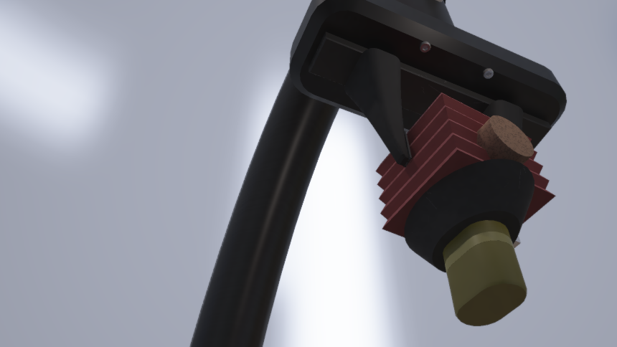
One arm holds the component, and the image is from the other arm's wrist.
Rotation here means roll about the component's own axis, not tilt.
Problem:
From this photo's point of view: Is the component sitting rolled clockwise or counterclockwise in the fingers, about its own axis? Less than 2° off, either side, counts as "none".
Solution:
Clockwise
